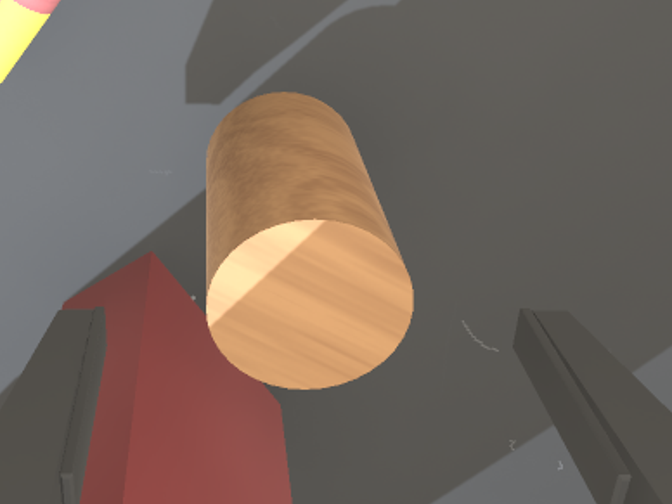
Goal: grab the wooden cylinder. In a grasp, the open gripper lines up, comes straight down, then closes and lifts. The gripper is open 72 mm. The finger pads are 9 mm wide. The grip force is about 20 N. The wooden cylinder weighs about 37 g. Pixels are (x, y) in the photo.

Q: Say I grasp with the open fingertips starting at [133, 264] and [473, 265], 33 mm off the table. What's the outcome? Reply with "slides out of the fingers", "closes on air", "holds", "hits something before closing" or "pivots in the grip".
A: holds
